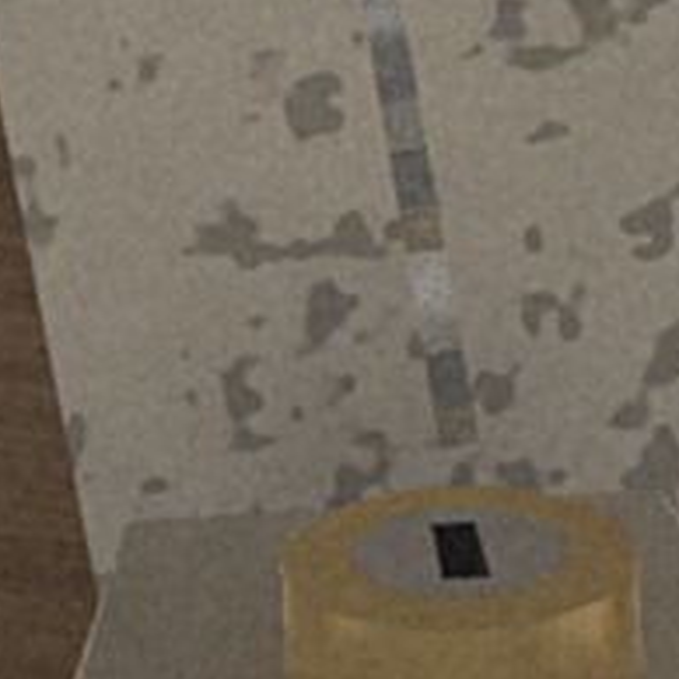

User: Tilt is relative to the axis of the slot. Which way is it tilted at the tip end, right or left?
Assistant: right
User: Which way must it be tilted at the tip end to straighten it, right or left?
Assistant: left
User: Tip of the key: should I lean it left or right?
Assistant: Left.
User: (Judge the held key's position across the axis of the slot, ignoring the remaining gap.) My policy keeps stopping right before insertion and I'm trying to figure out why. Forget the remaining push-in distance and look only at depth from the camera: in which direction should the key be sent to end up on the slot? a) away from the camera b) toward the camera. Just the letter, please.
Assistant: a
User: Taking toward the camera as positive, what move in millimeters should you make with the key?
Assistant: -3.4 mm
